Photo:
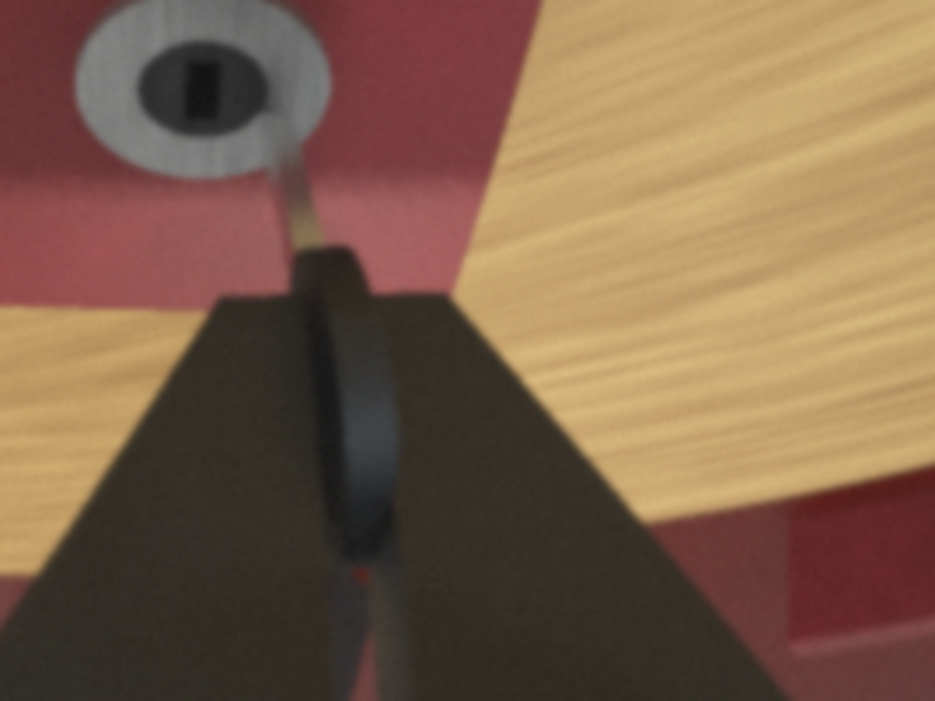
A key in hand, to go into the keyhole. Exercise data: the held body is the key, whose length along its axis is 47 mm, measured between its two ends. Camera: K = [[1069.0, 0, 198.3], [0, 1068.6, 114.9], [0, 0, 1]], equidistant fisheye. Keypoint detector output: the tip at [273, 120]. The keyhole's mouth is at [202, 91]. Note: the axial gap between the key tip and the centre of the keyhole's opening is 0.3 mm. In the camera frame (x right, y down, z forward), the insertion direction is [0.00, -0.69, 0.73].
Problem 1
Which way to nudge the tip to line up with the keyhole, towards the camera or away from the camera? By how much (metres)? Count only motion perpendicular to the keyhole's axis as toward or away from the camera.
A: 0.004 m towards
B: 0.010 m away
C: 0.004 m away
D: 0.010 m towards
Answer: A

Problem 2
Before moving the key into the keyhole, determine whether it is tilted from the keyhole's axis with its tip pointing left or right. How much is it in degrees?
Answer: 6° left

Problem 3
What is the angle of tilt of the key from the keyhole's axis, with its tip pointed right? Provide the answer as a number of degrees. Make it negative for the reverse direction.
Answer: -6

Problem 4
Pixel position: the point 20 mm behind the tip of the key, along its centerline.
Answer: [307, 275]

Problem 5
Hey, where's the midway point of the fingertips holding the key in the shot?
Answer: [327, 325]

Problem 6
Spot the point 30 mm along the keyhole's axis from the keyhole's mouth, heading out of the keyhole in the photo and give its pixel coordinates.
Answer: [203, 344]

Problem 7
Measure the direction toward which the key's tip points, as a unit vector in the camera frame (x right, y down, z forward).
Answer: [-0.10, -0.68, 0.73]

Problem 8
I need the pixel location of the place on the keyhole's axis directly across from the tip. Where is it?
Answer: [202, 93]

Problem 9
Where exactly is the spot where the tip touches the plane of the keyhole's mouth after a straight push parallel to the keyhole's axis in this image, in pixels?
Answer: [273, 118]
